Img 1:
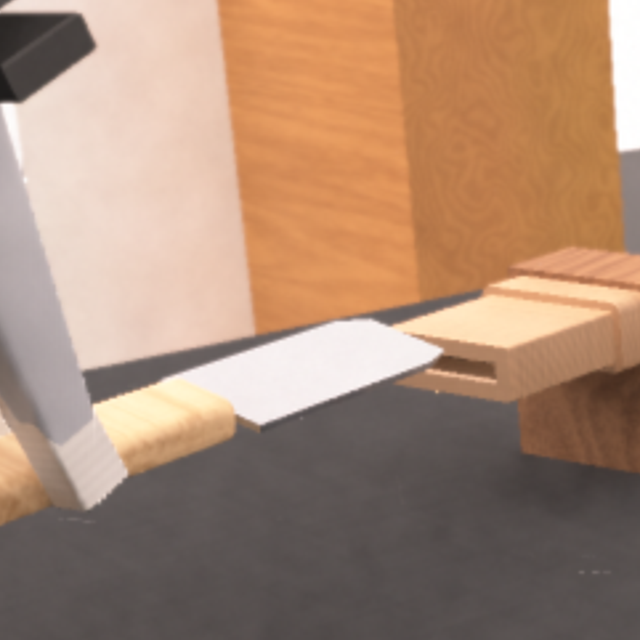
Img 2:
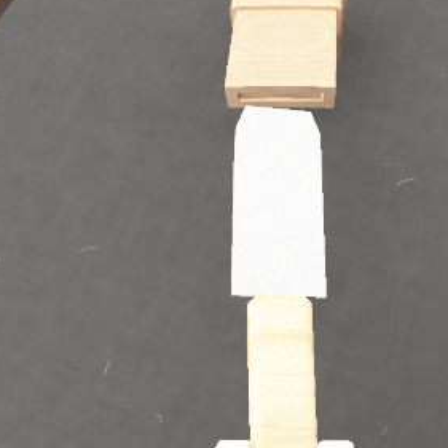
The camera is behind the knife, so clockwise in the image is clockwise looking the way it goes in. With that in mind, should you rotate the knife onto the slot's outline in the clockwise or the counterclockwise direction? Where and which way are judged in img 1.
Rotate it in the counterclockwise direction.

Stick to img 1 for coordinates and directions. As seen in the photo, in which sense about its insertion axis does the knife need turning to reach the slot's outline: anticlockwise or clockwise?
anticlockwise

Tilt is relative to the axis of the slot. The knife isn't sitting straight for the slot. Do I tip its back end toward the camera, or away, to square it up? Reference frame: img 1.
Away

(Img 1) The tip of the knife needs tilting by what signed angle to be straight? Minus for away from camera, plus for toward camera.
+2.6°

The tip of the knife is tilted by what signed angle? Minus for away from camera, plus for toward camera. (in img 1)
-2.6°

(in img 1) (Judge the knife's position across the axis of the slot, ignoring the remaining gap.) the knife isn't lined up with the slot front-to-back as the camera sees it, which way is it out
forward, toward the camera

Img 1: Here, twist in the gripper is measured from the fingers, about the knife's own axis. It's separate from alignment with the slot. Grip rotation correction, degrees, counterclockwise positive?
+16.1°

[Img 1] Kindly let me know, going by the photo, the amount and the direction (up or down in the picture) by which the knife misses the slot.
Up, 8 mm

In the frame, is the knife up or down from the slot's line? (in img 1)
It's up from the line in the frame.
